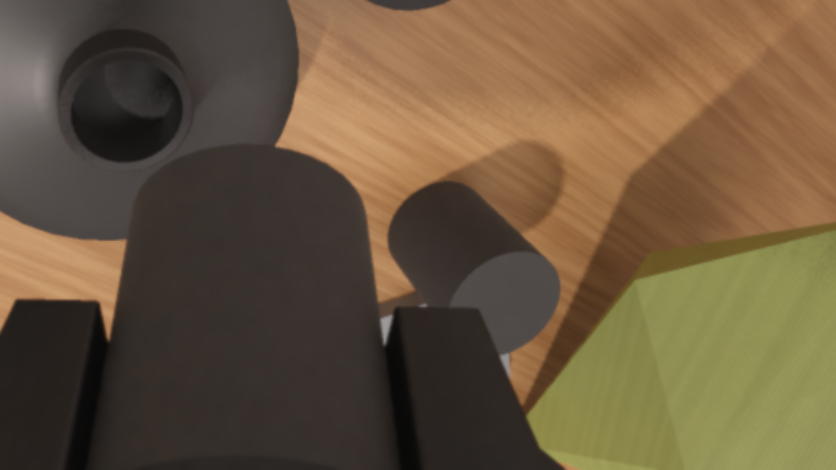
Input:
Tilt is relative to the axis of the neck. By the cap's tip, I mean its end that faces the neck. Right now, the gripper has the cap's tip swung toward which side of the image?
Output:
Right
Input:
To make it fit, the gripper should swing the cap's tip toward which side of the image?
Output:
Left
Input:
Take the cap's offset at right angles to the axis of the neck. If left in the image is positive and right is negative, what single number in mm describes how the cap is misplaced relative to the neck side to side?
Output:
-10.2 mm
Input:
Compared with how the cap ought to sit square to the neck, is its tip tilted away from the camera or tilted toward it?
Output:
Toward it
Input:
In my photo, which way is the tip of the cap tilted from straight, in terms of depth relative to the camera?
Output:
Toward the camera
